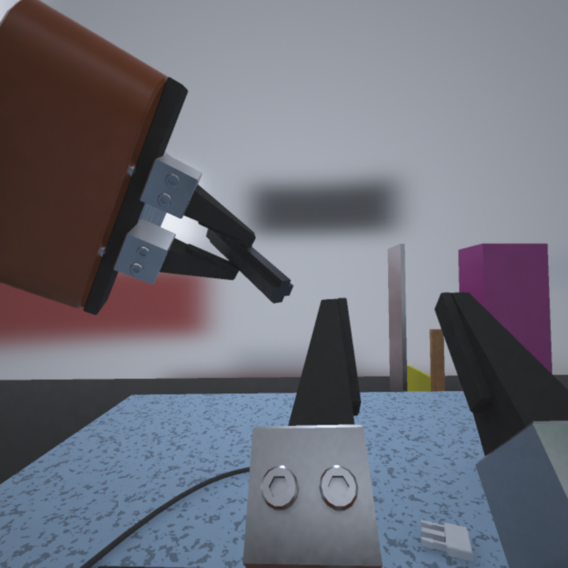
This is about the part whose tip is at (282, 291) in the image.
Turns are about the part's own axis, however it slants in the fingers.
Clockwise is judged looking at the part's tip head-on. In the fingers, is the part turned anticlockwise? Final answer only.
Yes
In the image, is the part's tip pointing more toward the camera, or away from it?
Toward
